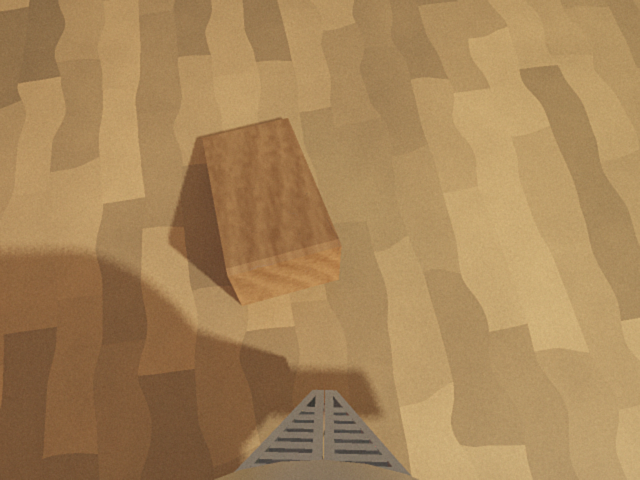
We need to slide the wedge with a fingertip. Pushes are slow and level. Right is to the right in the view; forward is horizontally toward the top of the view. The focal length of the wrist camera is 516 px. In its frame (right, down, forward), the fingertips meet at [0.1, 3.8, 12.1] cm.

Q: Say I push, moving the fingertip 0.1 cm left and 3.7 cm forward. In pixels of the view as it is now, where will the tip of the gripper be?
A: [319, 256]

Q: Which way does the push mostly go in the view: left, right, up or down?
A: up

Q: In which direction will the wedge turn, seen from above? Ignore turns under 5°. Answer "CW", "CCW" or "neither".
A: CCW
